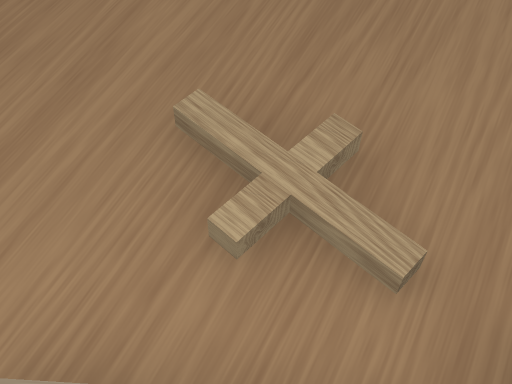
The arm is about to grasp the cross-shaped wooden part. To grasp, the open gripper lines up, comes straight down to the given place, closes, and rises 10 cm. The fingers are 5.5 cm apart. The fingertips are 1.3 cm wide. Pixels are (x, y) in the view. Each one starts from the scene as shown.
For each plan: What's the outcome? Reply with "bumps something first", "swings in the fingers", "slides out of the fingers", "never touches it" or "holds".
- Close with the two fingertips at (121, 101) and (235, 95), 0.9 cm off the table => slides out of the fingers
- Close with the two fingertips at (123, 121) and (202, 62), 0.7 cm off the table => never touches it
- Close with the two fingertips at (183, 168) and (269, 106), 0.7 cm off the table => holds
